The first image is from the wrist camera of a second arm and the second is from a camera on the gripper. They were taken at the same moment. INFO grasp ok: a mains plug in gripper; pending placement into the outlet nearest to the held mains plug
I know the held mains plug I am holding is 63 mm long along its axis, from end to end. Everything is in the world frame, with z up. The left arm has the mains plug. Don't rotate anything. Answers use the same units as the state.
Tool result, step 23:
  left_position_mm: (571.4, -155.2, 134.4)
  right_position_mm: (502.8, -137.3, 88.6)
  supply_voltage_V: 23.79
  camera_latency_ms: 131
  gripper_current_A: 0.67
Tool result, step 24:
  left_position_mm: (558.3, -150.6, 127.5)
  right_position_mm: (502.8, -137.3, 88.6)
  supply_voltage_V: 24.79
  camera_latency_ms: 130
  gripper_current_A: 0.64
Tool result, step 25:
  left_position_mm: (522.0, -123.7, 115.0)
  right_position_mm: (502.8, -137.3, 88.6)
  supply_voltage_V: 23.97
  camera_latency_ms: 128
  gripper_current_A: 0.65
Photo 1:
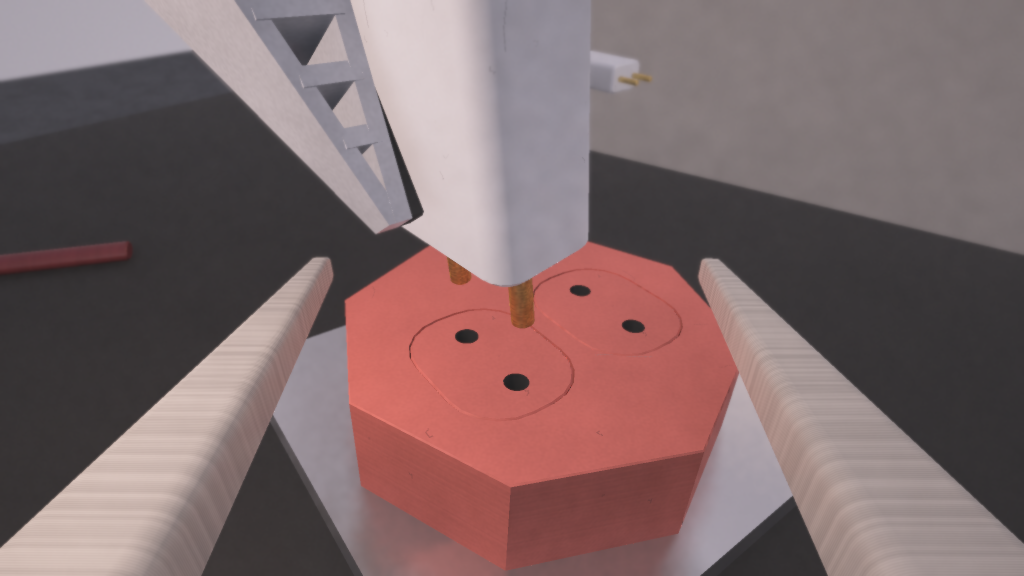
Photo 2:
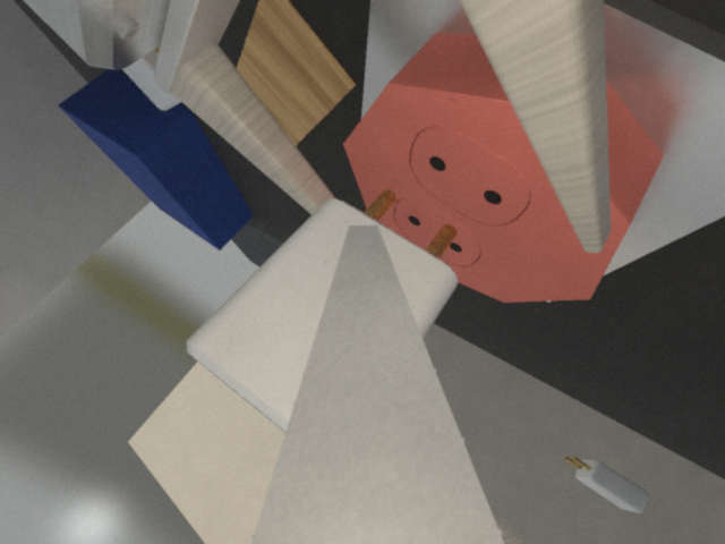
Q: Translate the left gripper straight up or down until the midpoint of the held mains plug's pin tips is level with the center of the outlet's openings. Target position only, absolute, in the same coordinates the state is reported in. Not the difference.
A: (522.0, -123.7, 95.6)
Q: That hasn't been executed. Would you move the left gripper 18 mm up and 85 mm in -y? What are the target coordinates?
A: (522.0, -208.7, 133.0)
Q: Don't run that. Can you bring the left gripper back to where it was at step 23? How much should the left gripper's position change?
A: (49.4, -31.5, 19.4)
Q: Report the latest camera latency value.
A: 128 ms
